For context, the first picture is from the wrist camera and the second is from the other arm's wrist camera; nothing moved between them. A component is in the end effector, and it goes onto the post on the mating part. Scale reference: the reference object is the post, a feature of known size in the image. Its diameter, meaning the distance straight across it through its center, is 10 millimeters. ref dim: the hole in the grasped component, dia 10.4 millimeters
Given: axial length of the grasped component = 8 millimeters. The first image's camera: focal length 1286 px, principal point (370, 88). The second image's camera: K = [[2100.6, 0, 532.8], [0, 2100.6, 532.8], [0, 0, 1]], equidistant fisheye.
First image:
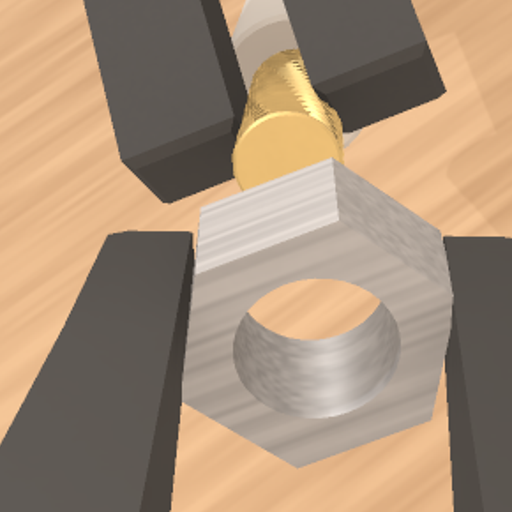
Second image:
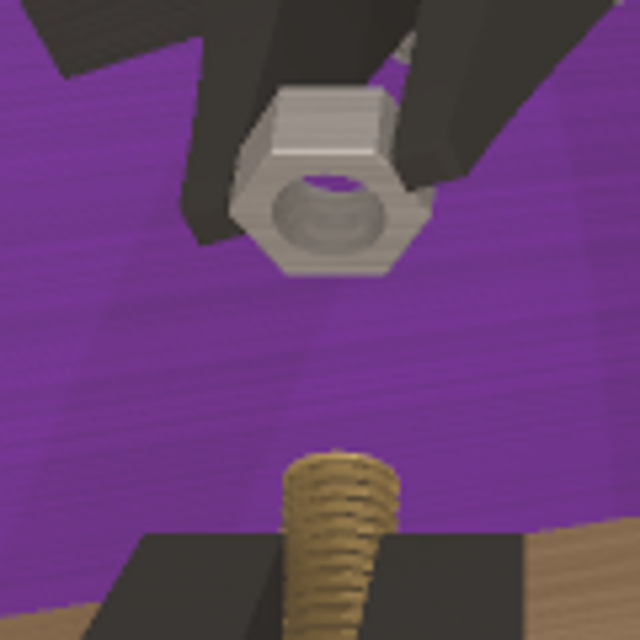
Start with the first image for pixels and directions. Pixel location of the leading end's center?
(312, 276)

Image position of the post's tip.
(287, 164)

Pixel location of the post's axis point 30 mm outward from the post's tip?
(273, 296)

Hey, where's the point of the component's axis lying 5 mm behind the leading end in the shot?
(315, 318)

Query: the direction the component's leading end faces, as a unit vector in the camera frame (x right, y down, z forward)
[-0.08, -0.41, 0.91]

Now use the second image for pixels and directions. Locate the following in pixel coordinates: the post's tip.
(341, 477)

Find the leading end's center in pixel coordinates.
(329, 216)

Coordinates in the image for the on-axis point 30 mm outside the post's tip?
(356, 181)

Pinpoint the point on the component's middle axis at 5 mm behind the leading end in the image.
(334, 177)

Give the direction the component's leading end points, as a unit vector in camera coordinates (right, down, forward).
[-0.03, 0.80, -0.60]

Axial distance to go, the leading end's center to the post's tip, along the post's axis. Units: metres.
0.0268 m

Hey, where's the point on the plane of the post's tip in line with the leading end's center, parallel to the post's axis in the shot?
(314, 481)

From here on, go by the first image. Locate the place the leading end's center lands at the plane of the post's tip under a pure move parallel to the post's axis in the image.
(316, 163)

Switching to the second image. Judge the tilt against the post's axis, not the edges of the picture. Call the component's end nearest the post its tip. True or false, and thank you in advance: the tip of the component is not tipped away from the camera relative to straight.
True

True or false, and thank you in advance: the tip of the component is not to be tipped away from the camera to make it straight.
False

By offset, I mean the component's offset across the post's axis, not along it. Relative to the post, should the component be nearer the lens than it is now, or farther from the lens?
Nearer

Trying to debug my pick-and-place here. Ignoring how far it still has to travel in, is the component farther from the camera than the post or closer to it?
Farther

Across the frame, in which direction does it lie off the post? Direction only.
left

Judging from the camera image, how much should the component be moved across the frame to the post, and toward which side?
2.3 mm toward the right

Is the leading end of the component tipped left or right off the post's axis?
left

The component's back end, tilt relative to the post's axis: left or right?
right
